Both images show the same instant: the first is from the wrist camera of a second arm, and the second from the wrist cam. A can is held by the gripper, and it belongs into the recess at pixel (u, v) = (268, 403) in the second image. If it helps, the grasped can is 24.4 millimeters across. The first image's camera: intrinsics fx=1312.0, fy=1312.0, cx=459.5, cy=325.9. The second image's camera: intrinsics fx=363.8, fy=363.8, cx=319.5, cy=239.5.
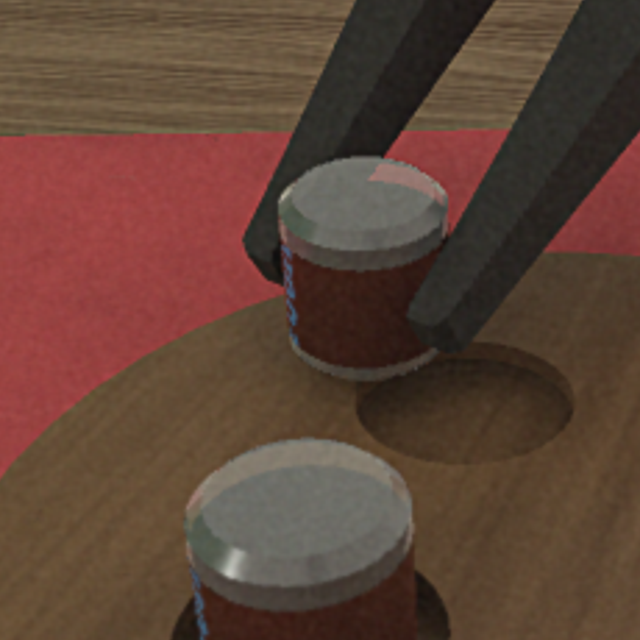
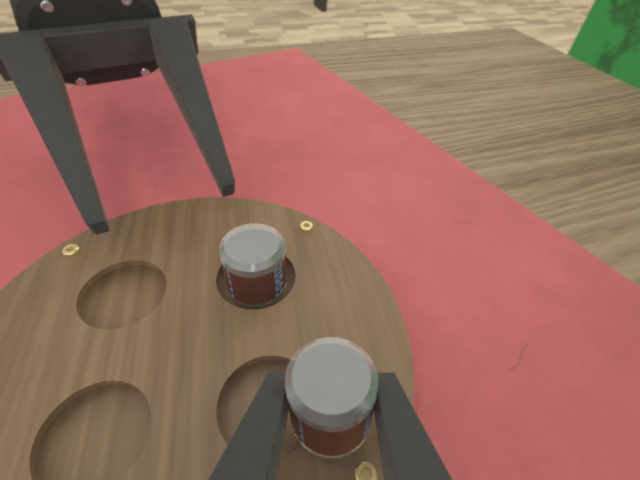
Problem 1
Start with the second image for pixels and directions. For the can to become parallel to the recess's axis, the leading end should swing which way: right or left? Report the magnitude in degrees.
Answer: Left, 3.9 degrees

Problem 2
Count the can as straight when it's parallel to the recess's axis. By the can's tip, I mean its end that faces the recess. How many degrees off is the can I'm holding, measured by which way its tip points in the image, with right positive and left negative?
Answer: 3.9°

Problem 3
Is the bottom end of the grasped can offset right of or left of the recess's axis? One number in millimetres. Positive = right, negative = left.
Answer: 19.7

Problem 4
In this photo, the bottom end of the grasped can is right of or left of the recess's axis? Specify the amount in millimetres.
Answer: Right, 19.7 mm

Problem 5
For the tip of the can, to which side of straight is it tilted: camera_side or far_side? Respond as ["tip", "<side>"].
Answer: ["tip", "camera_side"]

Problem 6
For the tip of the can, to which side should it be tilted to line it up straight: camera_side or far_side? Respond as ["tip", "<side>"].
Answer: ["tip", "far_side"]

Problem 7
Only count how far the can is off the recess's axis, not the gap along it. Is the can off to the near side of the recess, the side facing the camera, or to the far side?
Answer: near
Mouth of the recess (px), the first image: (464, 398)
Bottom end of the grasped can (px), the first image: (369, 339)
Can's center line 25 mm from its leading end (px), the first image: (363, 200)
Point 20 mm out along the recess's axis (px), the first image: (463, 278)
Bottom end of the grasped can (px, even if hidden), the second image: (331, 415)
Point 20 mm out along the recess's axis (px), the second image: (264, 377)
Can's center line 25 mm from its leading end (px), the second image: (331, 376)
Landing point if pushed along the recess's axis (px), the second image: (330, 418)
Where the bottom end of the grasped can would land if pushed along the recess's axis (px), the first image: (369, 350)
